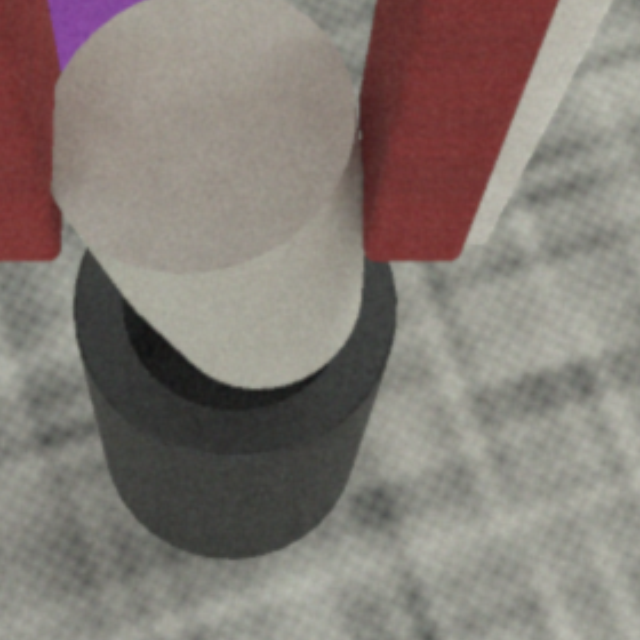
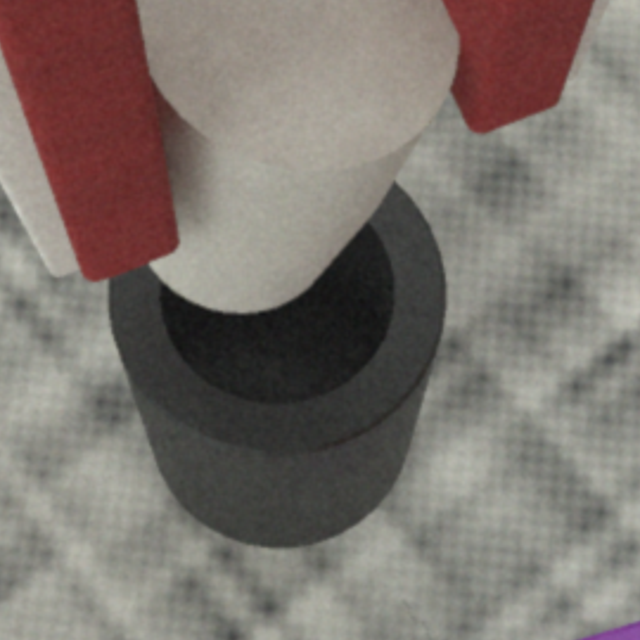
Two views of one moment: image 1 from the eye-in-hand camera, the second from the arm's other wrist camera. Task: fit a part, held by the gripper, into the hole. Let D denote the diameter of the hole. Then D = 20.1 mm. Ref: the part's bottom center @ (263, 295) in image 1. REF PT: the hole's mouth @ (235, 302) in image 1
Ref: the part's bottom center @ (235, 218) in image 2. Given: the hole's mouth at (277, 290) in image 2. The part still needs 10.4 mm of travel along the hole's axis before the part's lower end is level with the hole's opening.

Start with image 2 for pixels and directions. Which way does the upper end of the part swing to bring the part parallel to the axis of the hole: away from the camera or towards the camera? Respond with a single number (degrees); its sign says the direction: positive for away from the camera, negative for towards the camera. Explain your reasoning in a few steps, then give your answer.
Bottom at (235, 218)
20 mm back along its center line: (276, 92)
If it were straight, that would be at (225, 105)
The difference has a component of 11.9 px away from the camera
At about 13.5 px/mm, that's 11.9 / 13.5 = 0.9 mm
Its upper end leans asin(0.9 / 20) = 3° that way, so its bottom points towards the camera
=> -3
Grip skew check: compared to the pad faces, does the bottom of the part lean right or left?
left
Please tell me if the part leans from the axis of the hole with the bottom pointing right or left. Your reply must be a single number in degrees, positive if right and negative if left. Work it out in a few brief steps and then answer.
Bottom at (235, 218)
20 mm back along its center line: (276, 92)
If it were straight, that would be at (225, 105)
The difference has a component of 51.9 px right
At about 14.79 px/mm, that's 51.9 / 14.79 = 3.5 mm
Its upper end leans asin(3.5 / 20) = 10° that way, so its bottom points left
=> -10
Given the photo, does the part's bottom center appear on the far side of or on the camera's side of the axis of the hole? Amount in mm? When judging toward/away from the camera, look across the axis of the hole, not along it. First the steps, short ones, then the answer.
Image 2: bottom at (235, 218), hole at (277, 290)
Image 1: bottom at (263, 295), hole at (235, 302)
Let g be the gap along the axis, d the offset away from image 2's camera, and s the offset to the right in image 2
s ≈ -3.1 mm
In image 2 it looks 5.8 mm out along the axis: 0.34 g + 0.94 d + 0.03 s = 5.8
In image 1 it looks 0.7 mm out along the axis: 0.36 g - 0.89 d + 0.27 s = 0.7
Solving: g = 10.4 mm, d = 2.5 mm
=> far side, 2.5 mm
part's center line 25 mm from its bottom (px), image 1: (207, 153)
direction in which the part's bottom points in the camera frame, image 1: [0.18, 0.28, 0.94]
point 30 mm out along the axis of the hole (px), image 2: (273, 139)
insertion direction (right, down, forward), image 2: [0.00, 0.27, 0.96]
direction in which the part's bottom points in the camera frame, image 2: [-0.17, 0.31, 0.93]
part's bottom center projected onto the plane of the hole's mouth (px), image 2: (239, 264)
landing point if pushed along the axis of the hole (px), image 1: (259, 339)
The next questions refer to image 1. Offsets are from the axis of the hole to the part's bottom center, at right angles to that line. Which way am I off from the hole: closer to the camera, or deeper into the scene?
Closer to the camera.
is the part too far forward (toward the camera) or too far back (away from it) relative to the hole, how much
too far forward, 3.3 mm
